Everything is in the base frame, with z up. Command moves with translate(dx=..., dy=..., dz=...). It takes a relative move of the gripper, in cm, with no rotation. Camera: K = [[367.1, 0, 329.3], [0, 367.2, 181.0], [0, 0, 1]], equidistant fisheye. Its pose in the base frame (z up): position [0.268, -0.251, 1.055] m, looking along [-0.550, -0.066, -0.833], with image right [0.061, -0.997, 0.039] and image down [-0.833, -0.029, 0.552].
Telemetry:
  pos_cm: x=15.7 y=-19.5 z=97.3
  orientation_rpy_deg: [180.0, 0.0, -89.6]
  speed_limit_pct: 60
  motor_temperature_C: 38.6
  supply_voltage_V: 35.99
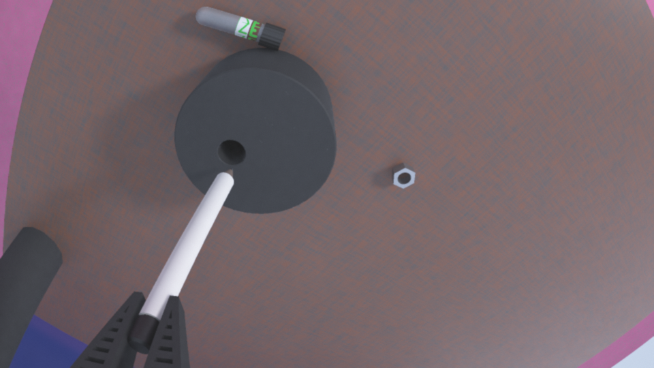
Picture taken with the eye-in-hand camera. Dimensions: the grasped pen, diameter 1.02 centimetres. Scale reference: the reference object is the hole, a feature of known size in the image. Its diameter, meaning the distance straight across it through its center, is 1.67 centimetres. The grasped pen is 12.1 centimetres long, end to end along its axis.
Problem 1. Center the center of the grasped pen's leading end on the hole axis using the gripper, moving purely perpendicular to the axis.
translate(dx=0.7, dy=0.1, dz=0.0)
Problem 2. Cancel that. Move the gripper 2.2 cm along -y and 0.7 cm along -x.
translate(dx=-0.7, dy=-2.2, dz=0.0)
